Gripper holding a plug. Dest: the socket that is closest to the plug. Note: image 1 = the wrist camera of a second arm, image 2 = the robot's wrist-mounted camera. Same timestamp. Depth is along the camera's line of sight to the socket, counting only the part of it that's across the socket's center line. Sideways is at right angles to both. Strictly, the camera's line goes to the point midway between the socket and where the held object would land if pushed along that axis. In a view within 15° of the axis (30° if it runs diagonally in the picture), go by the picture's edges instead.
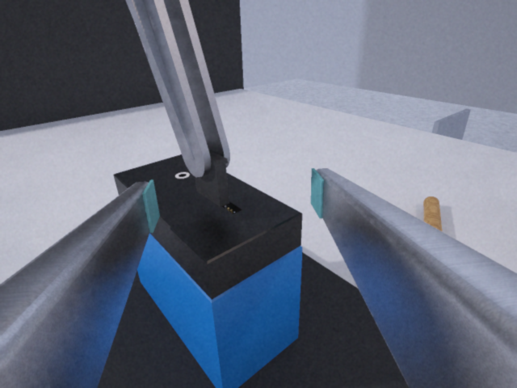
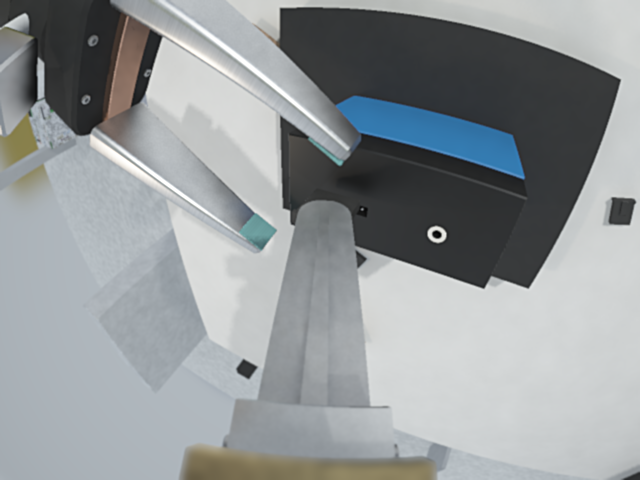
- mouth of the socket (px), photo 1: (225, 203)
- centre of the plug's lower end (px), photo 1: (212, 197)
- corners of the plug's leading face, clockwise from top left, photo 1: (196, 191), (205, 188), (229, 203), (220, 207)
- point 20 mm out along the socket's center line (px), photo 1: (221, 166)
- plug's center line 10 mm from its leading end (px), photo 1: (210, 177)
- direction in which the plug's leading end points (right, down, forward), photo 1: [0.04, 0.89, 0.45]
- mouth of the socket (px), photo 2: (346, 206)
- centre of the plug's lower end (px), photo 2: (337, 198)
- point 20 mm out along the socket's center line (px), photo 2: (328, 229)
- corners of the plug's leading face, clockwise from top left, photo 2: (316, 187), (360, 199), (359, 209), (316, 197)
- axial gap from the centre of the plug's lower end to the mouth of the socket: 7.1 mm
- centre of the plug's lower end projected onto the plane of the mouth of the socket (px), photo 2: (344, 191)
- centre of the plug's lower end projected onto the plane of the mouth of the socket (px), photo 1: (213, 210)
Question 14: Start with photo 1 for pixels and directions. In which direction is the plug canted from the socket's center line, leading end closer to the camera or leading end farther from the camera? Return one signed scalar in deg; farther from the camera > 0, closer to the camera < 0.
-1
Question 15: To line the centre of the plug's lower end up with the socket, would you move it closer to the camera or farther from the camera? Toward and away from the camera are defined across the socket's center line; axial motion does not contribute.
farther
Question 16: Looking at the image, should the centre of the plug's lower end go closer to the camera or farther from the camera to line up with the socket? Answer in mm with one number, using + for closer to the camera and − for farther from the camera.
-5.4
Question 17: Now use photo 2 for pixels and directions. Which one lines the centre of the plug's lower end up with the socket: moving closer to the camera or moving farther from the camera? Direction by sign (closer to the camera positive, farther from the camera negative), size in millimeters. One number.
-5.9
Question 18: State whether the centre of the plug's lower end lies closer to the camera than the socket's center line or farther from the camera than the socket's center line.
closer
